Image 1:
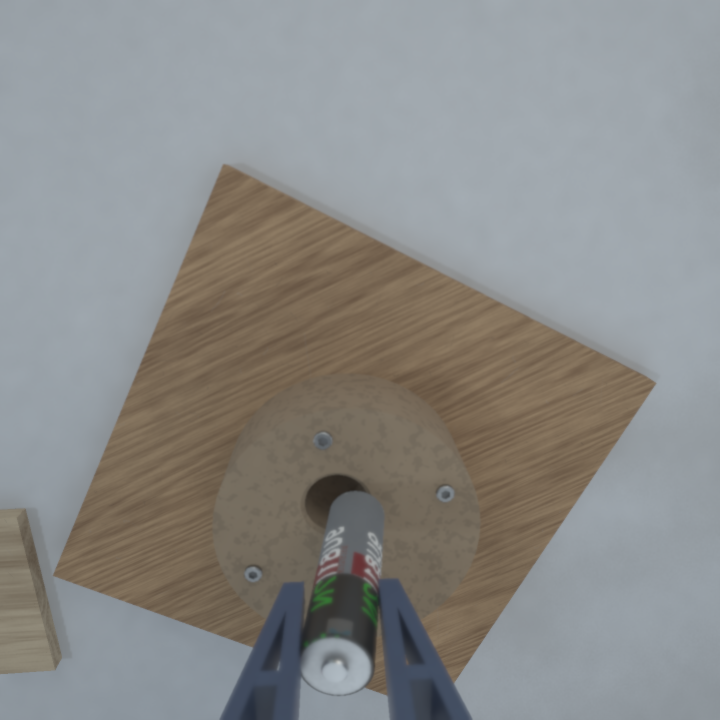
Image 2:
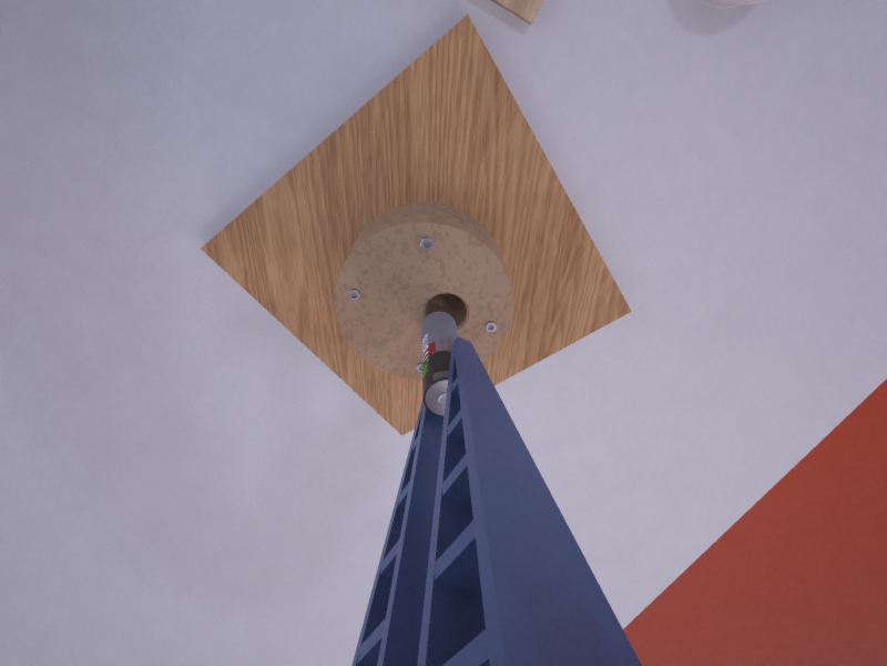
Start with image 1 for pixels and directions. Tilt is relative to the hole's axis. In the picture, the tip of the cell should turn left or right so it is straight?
left

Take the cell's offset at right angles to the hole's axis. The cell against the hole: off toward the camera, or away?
away

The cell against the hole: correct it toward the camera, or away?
toward the camera

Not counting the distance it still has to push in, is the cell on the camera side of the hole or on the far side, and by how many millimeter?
On the far side, 1 mm.

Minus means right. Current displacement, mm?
-5 mm
